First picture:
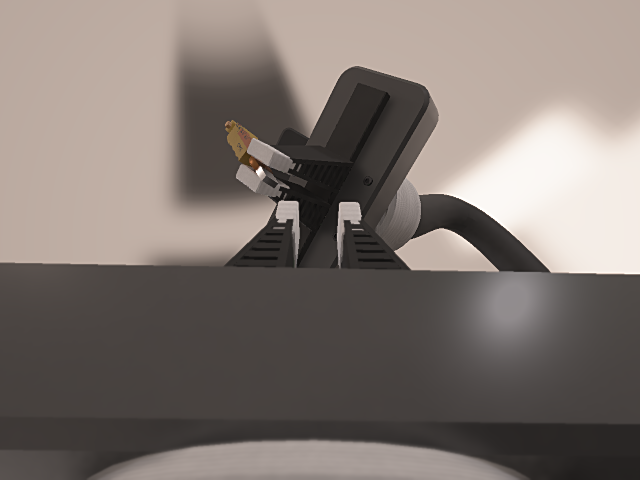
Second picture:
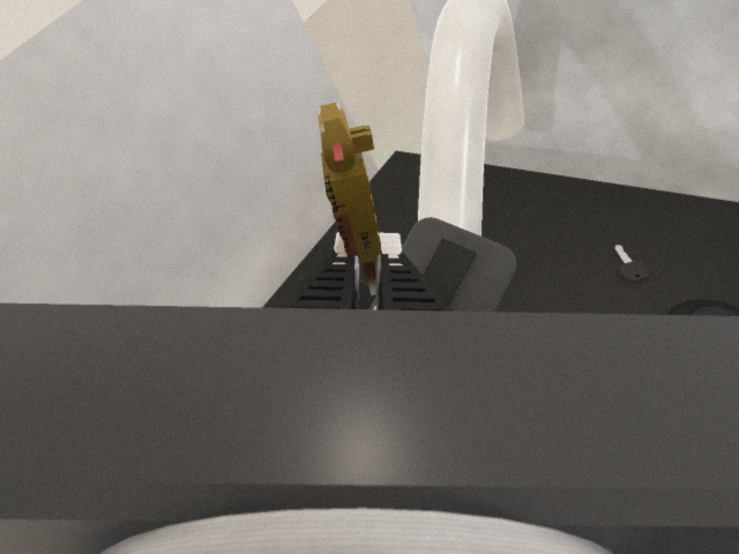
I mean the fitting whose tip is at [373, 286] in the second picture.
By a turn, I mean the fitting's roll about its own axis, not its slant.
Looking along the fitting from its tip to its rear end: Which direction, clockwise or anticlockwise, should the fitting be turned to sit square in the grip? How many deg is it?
anticlockwise, 10 degrees
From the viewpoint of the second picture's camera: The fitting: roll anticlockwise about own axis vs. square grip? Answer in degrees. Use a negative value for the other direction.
10
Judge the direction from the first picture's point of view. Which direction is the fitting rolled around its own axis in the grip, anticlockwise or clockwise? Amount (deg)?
clockwise, 10 degrees
